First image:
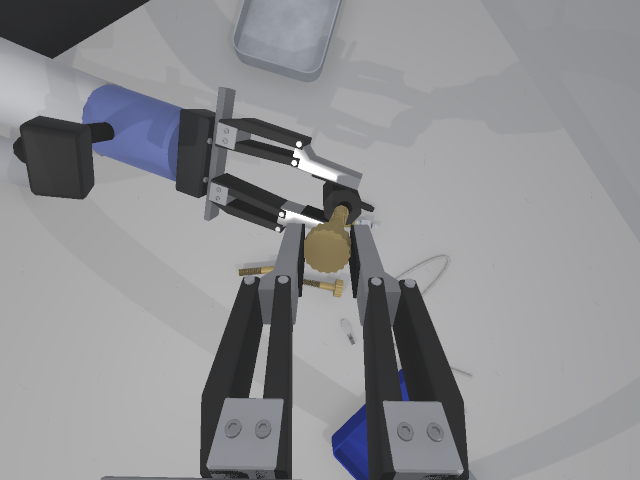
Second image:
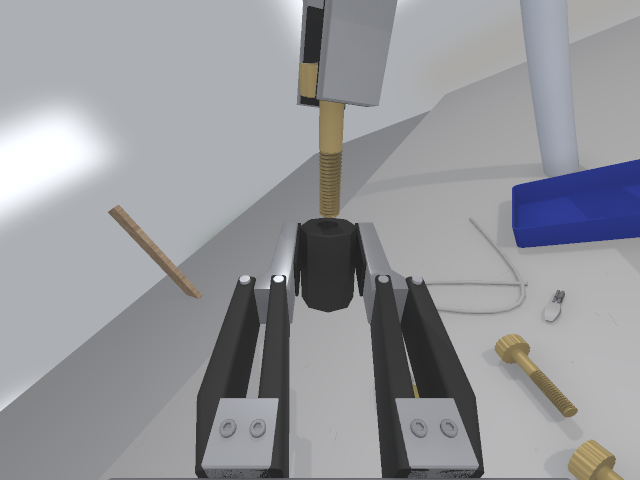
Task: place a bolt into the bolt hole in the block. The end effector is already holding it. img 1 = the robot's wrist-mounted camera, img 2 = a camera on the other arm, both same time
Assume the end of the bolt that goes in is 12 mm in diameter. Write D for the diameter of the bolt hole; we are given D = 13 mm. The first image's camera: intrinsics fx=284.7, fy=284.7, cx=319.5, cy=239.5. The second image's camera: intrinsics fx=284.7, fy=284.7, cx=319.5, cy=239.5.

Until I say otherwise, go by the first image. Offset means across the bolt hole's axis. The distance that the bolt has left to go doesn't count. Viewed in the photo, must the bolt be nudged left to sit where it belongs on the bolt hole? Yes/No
No
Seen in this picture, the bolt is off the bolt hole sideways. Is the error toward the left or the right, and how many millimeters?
Toward the left, 2.9 mm
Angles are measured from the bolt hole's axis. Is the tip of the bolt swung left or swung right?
It's swung right.
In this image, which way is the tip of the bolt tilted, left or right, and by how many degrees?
Right, 10 degrees
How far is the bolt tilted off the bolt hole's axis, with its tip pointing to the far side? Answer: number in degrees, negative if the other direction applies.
5
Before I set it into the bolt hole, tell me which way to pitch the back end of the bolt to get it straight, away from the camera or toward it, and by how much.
Away from the camera by 5°
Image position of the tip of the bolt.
(341, 212)
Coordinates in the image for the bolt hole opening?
(344, 208)
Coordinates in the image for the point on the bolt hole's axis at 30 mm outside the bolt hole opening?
(347, 223)
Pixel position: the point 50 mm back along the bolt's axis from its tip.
(331, 236)
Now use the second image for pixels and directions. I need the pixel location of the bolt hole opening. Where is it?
(327, 224)
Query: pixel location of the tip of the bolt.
(329, 213)
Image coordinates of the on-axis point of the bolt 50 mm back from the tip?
(331, 120)
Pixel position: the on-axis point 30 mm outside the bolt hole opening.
(328, 173)
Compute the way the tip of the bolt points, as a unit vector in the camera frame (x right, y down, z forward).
[0.00, 0.83, 0.55]
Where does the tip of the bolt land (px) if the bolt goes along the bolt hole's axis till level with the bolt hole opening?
(329, 226)
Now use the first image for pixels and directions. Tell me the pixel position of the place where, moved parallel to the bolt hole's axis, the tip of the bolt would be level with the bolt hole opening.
(340, 208)
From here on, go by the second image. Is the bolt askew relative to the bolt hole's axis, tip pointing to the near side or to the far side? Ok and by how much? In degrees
far side, 11°
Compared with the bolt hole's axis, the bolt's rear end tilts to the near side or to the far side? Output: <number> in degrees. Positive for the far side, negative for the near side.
-11
